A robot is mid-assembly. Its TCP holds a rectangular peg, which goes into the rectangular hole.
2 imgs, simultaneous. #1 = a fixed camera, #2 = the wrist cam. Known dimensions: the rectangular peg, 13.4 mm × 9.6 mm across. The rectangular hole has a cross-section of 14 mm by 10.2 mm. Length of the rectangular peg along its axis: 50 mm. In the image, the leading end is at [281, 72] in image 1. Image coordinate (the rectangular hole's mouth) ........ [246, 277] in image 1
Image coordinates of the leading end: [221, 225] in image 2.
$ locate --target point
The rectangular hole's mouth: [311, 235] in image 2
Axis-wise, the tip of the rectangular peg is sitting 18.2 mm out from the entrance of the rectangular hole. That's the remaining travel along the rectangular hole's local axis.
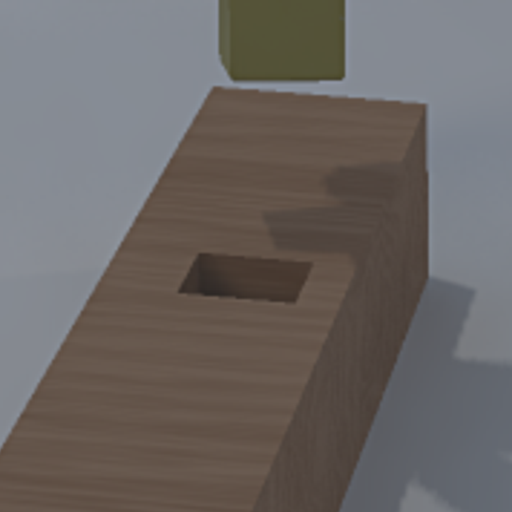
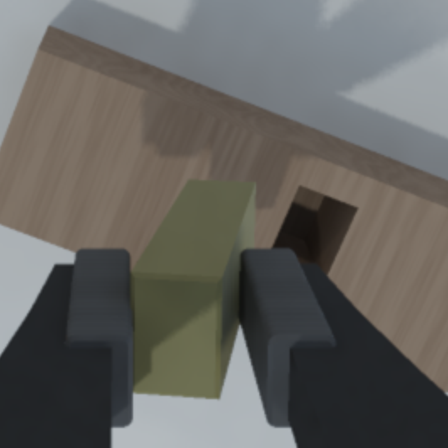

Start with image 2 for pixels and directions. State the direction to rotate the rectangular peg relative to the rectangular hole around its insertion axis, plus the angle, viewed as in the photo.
clockwise, 21°

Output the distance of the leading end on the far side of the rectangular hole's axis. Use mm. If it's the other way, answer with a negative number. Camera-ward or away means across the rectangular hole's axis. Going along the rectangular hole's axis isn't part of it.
-12.1

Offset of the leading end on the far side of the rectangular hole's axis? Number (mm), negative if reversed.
-12.1

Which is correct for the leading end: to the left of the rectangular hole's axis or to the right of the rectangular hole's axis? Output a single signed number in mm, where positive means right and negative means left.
-12.4

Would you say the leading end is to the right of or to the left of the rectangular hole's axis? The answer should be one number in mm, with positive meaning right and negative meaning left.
-12.4

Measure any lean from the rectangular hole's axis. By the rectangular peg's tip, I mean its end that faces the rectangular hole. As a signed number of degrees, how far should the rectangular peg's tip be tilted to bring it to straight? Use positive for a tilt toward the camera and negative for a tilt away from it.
+7°

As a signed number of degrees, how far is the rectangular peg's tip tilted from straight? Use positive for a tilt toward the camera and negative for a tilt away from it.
-7°
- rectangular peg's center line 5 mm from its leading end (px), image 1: [281, 29]
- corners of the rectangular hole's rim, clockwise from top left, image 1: [198, 252], [314, 262], [295, 303], [176, 293]
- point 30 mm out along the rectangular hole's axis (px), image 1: [232, 35]
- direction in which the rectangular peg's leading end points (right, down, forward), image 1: [-0.05, 0.89, 0.45]
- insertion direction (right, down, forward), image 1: [-0.03, 0.80, 0.60]
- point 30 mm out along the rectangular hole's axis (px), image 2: [341, 304]
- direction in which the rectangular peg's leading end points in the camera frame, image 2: [0.18, -0.17, 0.97]
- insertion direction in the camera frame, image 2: [0.01, -0.24, 0.97]
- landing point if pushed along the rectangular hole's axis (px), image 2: [213, 190]
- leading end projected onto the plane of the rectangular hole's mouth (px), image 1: [288, 212]

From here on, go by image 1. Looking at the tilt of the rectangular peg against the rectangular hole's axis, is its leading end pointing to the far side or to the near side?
near side

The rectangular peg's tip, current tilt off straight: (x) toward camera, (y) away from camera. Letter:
x
